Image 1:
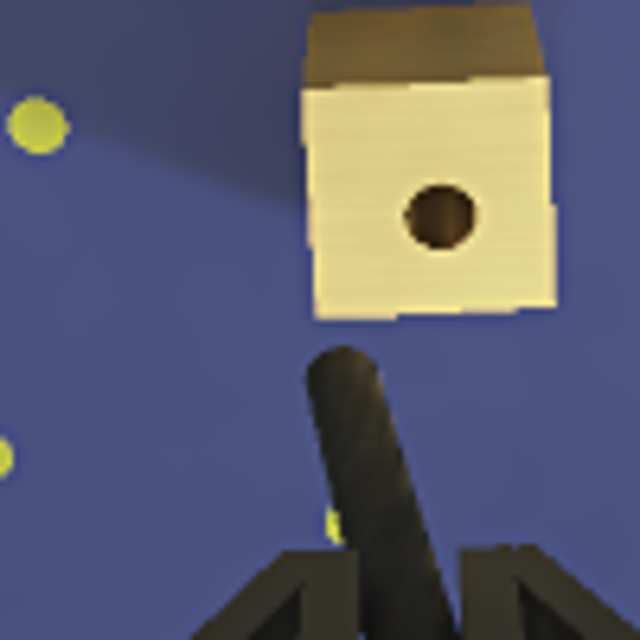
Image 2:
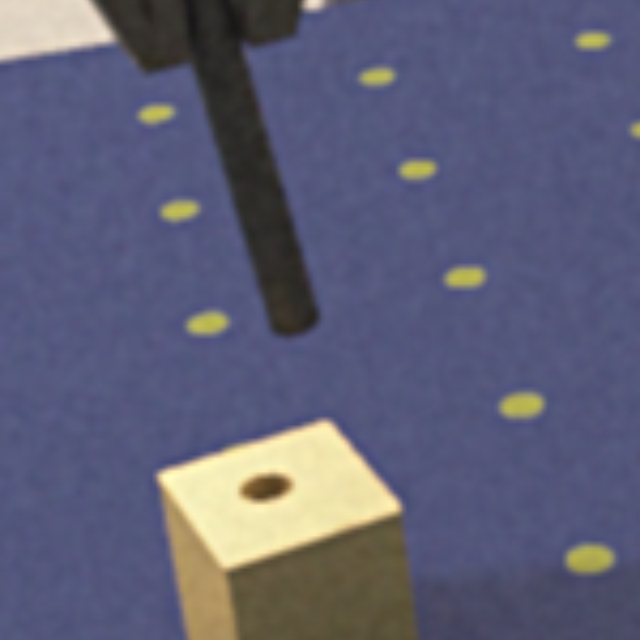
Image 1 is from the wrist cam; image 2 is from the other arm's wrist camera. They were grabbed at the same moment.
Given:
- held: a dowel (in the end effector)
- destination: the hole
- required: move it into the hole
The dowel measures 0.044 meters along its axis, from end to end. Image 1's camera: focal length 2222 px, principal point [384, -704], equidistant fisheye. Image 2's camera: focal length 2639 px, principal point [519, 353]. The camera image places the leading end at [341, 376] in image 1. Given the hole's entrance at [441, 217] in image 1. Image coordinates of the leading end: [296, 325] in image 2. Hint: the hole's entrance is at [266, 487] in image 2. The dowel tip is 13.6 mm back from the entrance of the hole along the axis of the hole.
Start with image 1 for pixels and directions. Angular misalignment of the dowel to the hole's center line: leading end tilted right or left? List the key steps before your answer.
Leading end at [341, 376]
30 mm back along its center line: [392, 565]
If it were straight, that would be at [334, 568]
The difference has a component of 57.5 px right
At about 15.32 px/mm, that's 57.5 / 15.32 = 3.8 mm
Its back end leans asin(3.8 / 30) = 7° that way, so its leading end points left
So: Left
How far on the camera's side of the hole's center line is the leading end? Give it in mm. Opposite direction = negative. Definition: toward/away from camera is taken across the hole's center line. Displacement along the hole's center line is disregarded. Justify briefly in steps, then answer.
Image 1: leading end at [341, 376], hole at [441, 217]
Image 2: leading end at [296, 325], hole at [266, 487]
Let g be the gap along the axis, d the offset away from image 1's camera, and s the offset to the right in image 1
s ≈ -8.2 mm
In image 1 it looks 12.3 mm out along the axis: 0.37 g + 0.93 d + 0.05 s = 12.3
In image 2 it looks 16.9 mm out along the axis: 0.85 g + 0.52 d - 0.13 s = 16.9
Solving: g = 13.6 mm, d = 8.3 mm
So: -8.3
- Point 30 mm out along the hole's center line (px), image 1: [453, 371]
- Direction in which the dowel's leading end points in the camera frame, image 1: [-0.13, 0.03, 0.99]
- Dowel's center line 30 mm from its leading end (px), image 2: [225, 83]
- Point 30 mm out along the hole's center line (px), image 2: [227, 241]
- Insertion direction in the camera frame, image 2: [0.08, 0.86, 0.50]
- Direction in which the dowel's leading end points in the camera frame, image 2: [0.20, 0.82, 0.54]
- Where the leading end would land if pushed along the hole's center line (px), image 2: [311, 431]
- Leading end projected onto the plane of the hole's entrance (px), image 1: [343, 307]
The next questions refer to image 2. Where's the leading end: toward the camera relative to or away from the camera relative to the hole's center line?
Away
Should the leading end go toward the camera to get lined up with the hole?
Yes
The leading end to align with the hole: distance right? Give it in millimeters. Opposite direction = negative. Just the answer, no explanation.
-5.8
